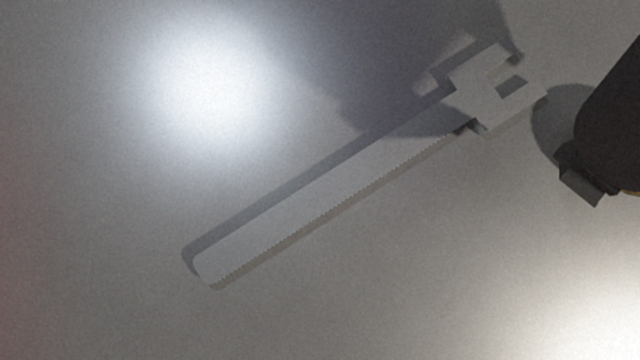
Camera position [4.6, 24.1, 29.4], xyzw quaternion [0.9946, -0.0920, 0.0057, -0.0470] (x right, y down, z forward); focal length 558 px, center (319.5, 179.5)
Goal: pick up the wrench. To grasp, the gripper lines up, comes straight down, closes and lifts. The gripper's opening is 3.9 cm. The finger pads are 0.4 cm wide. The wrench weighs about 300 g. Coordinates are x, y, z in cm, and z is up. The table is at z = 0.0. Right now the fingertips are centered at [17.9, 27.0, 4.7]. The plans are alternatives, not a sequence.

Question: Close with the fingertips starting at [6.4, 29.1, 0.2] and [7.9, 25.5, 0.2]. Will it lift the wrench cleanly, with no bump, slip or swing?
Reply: Yes.

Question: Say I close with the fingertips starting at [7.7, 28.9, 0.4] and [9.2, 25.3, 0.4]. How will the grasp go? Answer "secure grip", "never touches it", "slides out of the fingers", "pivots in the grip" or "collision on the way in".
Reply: secure grip

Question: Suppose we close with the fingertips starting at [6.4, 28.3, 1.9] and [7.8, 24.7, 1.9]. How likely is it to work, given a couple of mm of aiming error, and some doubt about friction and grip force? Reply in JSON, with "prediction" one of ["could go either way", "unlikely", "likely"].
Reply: {"prediction": "unlikely"}

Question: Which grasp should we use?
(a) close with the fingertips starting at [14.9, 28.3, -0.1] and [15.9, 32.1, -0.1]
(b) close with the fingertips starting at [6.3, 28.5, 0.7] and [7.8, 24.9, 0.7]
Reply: (b)
